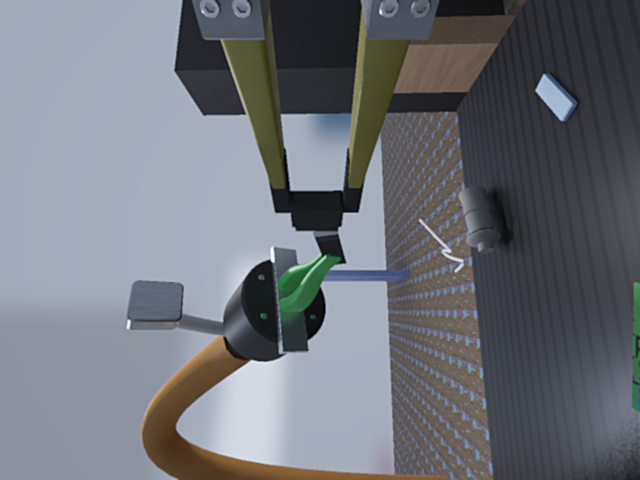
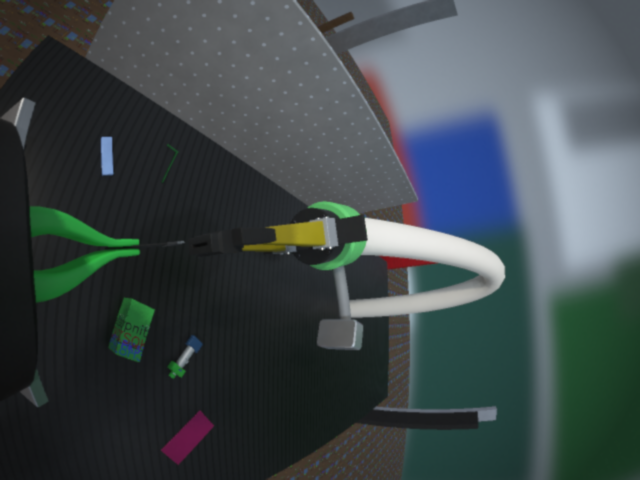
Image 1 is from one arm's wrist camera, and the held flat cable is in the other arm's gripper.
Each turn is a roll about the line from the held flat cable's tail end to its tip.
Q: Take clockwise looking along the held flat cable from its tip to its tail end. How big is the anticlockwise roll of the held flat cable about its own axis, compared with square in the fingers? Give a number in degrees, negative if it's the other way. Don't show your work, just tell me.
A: -7
